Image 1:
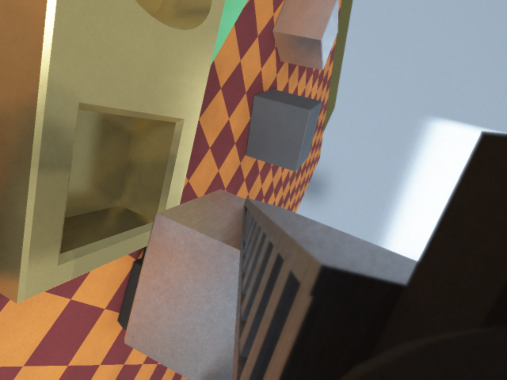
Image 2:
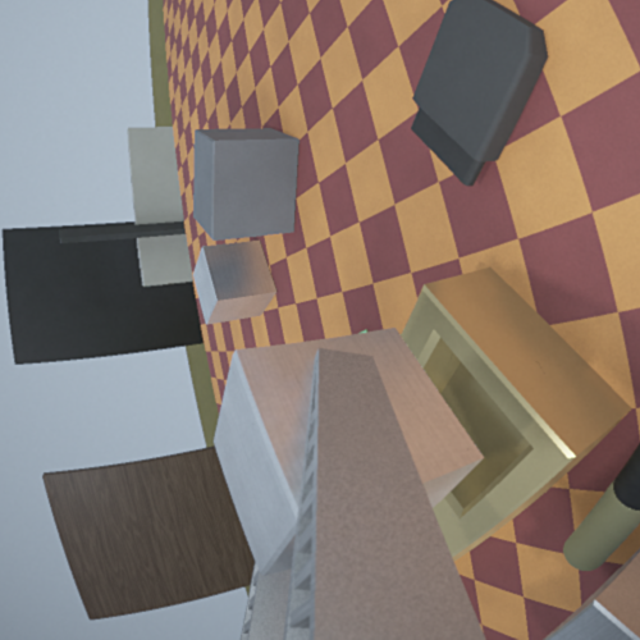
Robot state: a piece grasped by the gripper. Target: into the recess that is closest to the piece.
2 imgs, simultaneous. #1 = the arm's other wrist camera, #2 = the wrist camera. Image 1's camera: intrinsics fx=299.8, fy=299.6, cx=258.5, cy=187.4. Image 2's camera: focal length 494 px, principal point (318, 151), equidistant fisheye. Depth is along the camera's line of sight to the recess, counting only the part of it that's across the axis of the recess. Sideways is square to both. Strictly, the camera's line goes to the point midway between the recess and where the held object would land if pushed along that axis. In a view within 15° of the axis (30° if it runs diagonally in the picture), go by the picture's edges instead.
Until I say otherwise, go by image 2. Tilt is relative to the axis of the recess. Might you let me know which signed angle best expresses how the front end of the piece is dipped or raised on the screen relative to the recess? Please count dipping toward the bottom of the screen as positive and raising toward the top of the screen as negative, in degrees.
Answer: +4.5°
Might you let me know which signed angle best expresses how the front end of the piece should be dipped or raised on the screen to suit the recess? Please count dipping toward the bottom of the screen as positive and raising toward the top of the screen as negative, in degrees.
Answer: -4.5°
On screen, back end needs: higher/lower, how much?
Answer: Lower, 4.5°
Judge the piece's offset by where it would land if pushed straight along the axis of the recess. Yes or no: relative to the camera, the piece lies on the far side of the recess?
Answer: No
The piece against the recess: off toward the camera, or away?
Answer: toward the camera
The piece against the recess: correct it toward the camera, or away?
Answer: away
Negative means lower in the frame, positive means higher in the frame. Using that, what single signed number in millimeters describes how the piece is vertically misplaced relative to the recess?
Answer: +4.0 mm
